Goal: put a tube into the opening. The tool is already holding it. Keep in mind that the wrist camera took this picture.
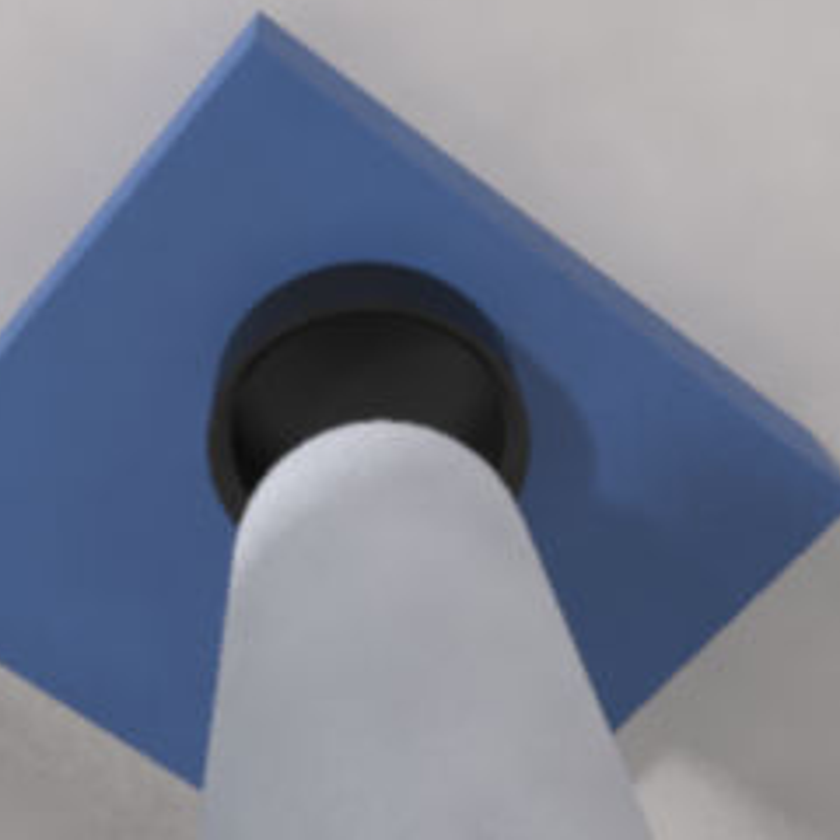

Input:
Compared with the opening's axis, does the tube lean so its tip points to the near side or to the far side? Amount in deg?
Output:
13° to the far side
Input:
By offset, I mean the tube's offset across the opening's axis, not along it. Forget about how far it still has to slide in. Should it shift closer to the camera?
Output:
Yes
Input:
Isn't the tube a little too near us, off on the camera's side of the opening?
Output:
No
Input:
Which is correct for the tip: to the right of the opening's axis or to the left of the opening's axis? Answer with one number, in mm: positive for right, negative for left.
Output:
0.5
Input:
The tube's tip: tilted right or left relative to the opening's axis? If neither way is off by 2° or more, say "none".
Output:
none
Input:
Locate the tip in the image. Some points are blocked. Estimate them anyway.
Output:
(382, 570)
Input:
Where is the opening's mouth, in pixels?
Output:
(368, 449)
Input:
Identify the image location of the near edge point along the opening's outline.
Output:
(357, 322)
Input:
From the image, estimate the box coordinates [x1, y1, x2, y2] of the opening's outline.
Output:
[229, 322, 508, 568]
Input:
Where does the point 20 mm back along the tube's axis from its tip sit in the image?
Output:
(395, 669)
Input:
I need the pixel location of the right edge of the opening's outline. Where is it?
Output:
(508, 438)
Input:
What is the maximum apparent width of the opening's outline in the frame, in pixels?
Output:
279
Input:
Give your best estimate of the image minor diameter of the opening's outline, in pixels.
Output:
244
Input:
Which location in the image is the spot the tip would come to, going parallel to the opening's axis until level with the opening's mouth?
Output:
(373, 463)
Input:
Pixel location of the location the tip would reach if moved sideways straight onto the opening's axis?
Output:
(377, 554)
